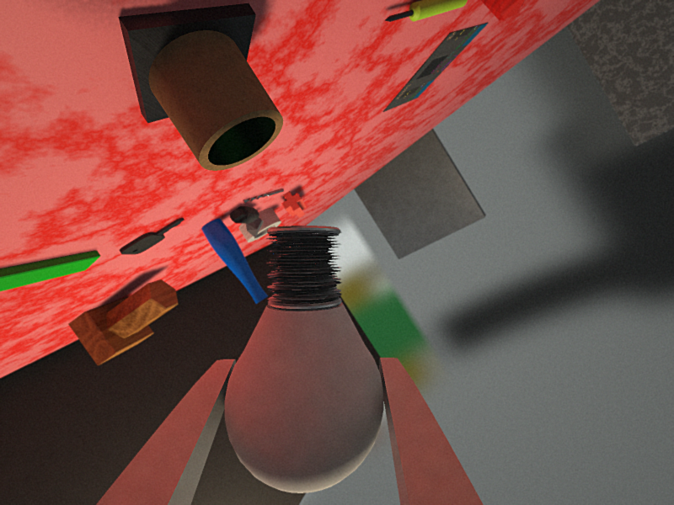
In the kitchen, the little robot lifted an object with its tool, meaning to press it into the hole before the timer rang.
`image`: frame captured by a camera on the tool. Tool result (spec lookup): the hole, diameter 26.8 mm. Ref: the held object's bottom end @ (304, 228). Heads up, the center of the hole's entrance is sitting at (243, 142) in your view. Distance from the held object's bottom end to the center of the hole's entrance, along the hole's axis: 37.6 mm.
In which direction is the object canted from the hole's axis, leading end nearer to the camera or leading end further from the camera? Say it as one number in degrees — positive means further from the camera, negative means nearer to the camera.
0

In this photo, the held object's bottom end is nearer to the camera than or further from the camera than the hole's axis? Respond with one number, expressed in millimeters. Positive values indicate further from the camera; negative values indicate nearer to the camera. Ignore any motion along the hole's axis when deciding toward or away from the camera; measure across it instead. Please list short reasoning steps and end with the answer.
Leading end at (304, 228), hole at (243, 142)
Gap along the axis ≈ 37.6 mm
Pushed straight in, it lands at (243, 134)
Its miss has a component of 7.1 px nearer to the camera
Scale that way ≈ 1.32 px/mm
Offset = 7.1 / 1.32 = 5.4 mm
Final answer: -5.4

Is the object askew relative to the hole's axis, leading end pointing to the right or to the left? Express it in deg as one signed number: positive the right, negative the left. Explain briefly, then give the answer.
Leading end at (304, 228)
50 mm back along its center line: (306, 373)
If it were straight, that would be at (382, 348)
The difference has a component of 77.3 px to the left
At about 2.89 px/mm, that's 77.3 / 2.89 = 26.7 mm
Its back end leans asin(26.7 / 50) = 32° that way, so its leading end points to the right
Final answer: 32

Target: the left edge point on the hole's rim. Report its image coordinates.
(210, 162)

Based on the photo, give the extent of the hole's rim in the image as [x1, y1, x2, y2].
[208, 116, 275, 165]

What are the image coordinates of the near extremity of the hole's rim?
(232, 126)

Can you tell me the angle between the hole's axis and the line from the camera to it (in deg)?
67°

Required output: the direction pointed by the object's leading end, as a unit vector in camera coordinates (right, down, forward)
[-0.01, -1.00, -0.02]

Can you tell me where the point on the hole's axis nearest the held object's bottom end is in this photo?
(301, 232)
